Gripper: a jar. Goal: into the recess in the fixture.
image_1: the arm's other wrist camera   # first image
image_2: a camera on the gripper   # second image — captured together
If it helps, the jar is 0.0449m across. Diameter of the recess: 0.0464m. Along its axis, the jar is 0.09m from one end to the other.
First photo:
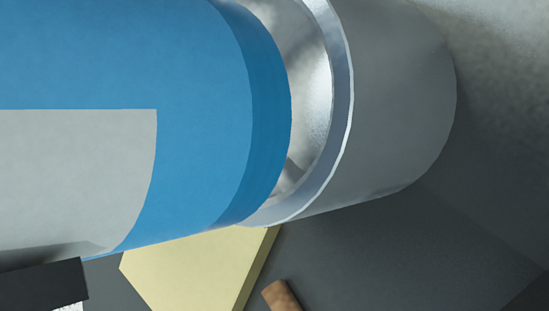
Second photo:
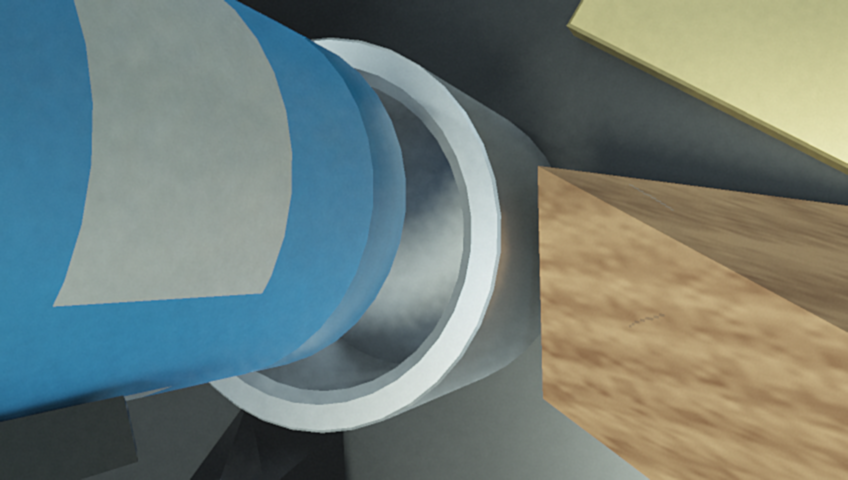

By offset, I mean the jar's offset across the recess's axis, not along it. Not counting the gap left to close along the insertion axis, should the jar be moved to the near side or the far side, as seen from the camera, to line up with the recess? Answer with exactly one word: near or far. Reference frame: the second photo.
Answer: near
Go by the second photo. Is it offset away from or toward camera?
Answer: Away
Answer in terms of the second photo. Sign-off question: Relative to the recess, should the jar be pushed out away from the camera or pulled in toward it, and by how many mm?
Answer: In toward the camera, 2.6 mm
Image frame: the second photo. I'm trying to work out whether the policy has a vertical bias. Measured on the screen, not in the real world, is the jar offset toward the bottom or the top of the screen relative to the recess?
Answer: Top
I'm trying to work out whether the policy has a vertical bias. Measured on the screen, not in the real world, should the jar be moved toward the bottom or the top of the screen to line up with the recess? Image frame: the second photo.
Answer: Bottom
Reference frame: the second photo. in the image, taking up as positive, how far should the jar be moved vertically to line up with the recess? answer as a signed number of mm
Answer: -3.9 mm
